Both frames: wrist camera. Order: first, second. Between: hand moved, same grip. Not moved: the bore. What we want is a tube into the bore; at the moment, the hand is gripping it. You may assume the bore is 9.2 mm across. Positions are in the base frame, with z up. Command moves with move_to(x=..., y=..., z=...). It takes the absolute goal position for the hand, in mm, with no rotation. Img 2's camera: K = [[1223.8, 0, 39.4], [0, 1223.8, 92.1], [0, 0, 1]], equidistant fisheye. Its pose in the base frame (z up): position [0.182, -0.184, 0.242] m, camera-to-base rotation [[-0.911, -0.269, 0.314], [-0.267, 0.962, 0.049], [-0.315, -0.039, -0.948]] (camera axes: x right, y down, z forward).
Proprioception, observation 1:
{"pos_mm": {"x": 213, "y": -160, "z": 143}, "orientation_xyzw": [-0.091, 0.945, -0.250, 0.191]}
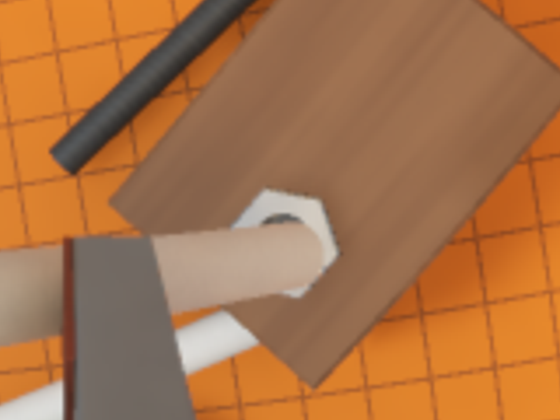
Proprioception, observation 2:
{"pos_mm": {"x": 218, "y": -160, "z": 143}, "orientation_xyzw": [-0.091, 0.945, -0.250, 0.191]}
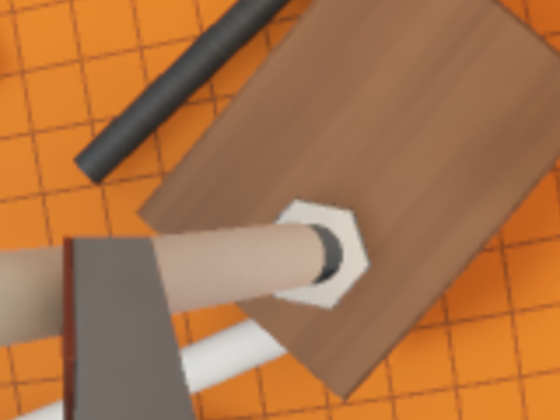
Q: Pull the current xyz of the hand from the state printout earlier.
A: {"x": 218, "y": -160, "z": 143}
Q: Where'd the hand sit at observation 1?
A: {"x": 213, "y": -160, "z": 143}
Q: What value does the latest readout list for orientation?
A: [-0.091, 0.945, -0.250, 0.191]
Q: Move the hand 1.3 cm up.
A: move_to(x=218, y=-160, z=156)
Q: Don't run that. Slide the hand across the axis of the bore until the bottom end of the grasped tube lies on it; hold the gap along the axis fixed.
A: move_to(x=218, y=-157, z=143)
